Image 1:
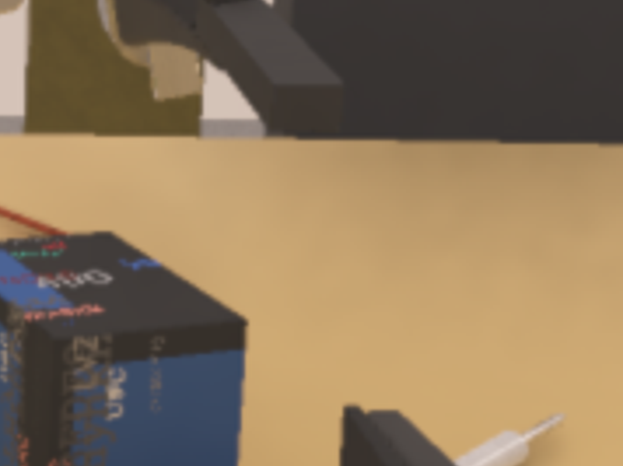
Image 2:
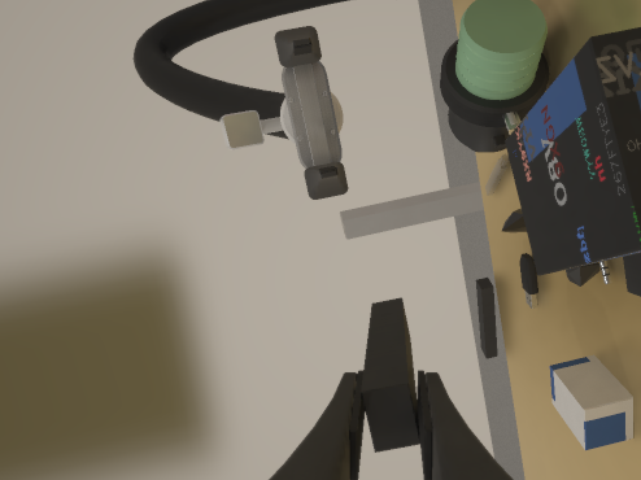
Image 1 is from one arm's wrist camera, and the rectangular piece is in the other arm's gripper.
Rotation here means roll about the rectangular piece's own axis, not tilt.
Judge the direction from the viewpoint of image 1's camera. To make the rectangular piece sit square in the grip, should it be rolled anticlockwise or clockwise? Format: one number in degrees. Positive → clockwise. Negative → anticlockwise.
-11

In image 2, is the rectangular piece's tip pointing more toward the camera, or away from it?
away
